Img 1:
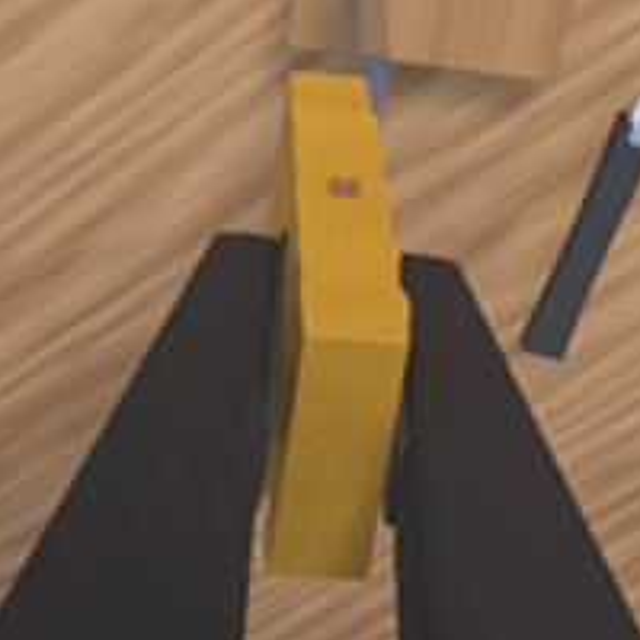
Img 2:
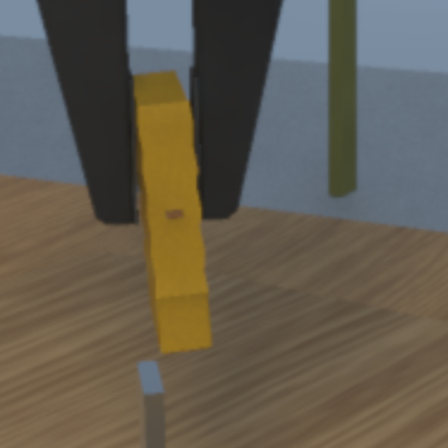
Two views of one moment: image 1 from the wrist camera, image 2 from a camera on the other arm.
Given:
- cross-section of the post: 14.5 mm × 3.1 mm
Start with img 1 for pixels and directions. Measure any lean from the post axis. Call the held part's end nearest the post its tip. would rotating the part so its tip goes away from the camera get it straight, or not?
no
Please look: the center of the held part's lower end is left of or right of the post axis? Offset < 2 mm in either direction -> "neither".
left
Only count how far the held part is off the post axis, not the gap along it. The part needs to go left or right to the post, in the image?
Right
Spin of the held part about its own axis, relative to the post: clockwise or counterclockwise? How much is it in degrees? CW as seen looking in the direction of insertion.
0°
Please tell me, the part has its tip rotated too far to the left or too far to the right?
Too far to the left.
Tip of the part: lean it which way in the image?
Right
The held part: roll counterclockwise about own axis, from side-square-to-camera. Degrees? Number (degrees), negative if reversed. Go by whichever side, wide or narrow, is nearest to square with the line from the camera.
-11
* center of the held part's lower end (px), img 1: (315, 158)
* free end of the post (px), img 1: (366, 114)
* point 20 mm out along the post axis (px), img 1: (368, 234)
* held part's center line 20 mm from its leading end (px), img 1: (324, 287)
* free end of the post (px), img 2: (150, 377)
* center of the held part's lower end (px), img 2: (180, 328)
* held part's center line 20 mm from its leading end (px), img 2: (169, 208)
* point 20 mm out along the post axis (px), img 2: (145, 255)
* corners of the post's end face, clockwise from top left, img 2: (137, 362), (156, 360), (164, 392), (143, 393)
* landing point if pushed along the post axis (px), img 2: (182, 371)
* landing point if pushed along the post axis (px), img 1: (317, 119)
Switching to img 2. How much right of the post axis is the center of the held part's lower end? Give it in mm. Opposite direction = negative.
5.1
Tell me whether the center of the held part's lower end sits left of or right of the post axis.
right
